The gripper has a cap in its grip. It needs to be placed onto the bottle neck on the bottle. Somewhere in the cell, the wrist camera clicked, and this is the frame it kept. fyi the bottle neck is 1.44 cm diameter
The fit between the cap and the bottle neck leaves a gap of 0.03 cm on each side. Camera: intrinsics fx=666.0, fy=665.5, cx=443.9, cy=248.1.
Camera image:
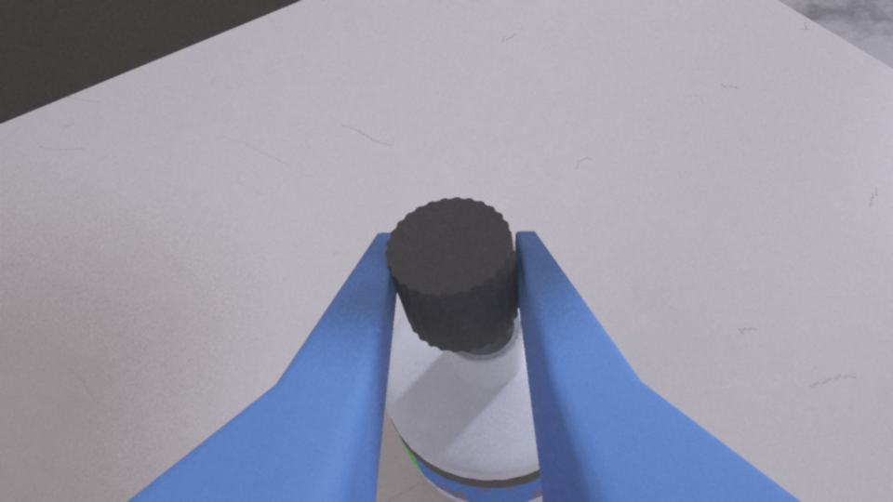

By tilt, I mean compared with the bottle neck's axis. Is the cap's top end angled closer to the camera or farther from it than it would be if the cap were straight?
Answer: It's angled farther from the camera.
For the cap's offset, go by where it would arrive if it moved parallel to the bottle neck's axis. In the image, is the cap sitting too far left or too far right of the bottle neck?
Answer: Left
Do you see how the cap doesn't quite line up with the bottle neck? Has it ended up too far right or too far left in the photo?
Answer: It's ended up too far left.
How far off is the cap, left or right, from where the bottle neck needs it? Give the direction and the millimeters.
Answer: 3 mm left
